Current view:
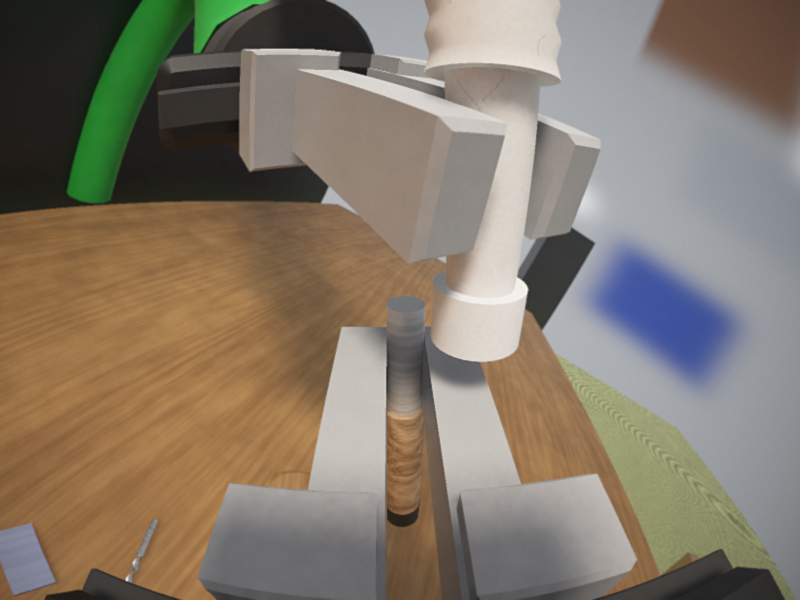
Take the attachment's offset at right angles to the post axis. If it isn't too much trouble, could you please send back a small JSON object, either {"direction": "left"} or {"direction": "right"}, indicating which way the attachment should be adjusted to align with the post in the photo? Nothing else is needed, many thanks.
{"direction": "left"}

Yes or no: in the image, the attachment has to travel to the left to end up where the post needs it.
Yes

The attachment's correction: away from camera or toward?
Away from the camera.
